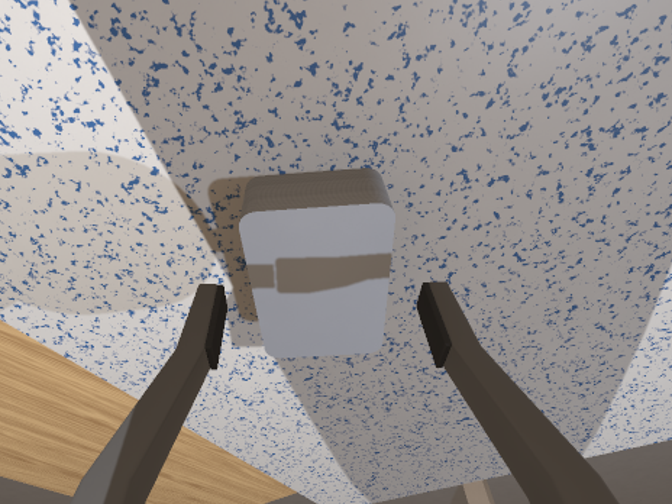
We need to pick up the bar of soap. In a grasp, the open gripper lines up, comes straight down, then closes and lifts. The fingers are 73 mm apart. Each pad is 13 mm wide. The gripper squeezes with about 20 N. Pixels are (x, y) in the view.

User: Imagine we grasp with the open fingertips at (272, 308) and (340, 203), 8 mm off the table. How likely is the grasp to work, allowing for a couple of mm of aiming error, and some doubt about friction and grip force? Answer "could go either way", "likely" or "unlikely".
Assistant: unlikely
